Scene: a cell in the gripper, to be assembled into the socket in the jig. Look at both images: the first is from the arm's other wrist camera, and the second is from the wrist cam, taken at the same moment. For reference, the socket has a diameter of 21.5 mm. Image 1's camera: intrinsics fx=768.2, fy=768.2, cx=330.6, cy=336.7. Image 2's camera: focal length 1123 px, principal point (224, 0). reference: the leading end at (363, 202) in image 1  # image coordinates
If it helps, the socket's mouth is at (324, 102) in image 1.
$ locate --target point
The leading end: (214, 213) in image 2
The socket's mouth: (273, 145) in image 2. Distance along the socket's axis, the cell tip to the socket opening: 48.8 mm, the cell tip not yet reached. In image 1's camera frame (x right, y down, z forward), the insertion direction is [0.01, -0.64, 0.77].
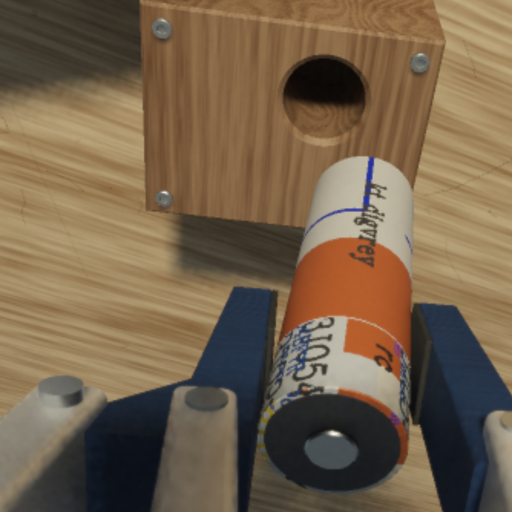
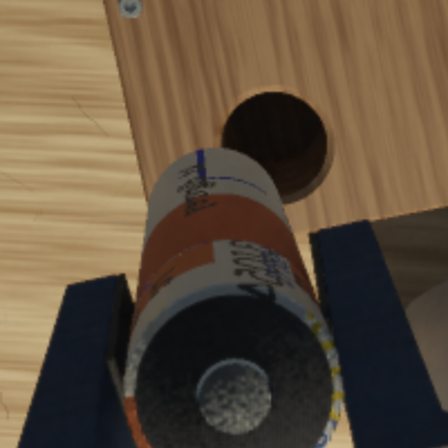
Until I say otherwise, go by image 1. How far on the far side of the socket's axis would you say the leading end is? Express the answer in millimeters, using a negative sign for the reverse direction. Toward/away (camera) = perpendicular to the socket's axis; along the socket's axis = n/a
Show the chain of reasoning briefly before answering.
Leading end at (363, 202), socket at (324, 102)
Gap along the axis ≈ 48.8 mm
Pushed straight in, it lands at (358, 107)
Its miss has a component of 5.5 px further from the camera
Scale that way ≈ 3.75 px/mm
Offset = 5.5 / 3.75 = 1.5 mm
Answer: 1.5
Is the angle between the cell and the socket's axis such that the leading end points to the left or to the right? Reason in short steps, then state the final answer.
Leading end at (363, 202)
50 mm back along its center line: (343, 353)
If it were straight, that would be at (370, 360)
The difference has a component of 27.3 px to the left
At about 6.33 px/mm, that's 27.3 / 6.33 = 4.3 mm
Its rear end leans asin(4.3 / 50) = 5° that way, so its leading end points to the right
Answer: right
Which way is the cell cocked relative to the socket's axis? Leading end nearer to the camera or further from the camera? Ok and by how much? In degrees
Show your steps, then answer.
Leading end at (363, 202)
50 mm back along its center line: (343, 353)
If it were straight, that would be at (370, 360)
The difference has a component of 6.6 px nearer to the camera
At about 4.77 px/mm, that's 6.6 / 4.77 = 1.4 mm
Its rear end leans asin(1.4 / 50) = 2° that way, so its leading end points further from the camera
Answer: further, 2°
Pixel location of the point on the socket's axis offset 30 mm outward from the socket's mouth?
(322, 155)
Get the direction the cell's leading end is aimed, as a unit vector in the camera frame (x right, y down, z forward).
[0.09, -0.61, 0.78]
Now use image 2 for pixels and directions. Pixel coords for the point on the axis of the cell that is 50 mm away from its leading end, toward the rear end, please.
(226, 321)
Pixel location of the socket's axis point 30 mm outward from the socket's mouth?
(272, 178)
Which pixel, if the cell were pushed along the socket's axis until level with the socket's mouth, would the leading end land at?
(229, 153)
